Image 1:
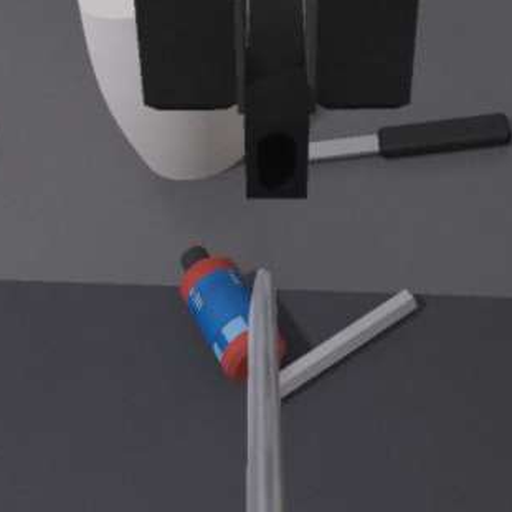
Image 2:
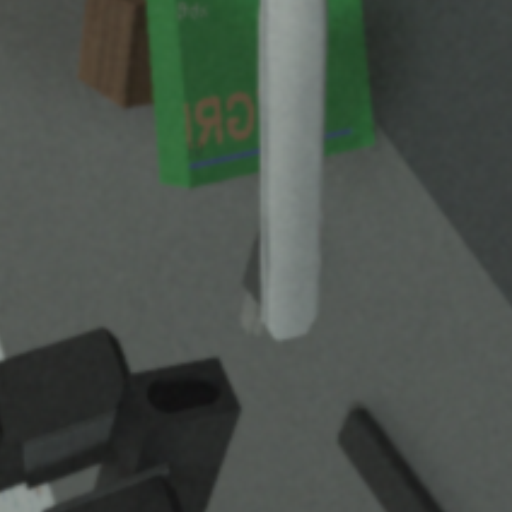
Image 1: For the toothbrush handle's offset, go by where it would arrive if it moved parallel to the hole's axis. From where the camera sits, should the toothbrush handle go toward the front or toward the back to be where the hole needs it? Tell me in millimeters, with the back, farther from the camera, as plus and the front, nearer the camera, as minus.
-13.1 mm

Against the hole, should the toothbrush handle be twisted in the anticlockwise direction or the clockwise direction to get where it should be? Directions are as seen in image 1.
anticlockwise

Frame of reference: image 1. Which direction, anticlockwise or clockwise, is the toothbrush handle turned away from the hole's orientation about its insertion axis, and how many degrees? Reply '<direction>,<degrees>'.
clockwise,9.4

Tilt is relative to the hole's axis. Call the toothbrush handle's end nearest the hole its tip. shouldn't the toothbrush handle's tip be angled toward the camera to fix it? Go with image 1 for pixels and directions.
yes

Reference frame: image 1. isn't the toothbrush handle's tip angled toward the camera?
no

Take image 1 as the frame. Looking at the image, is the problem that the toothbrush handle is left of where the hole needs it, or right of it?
It's left of it.

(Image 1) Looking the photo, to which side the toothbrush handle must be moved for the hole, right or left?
Right
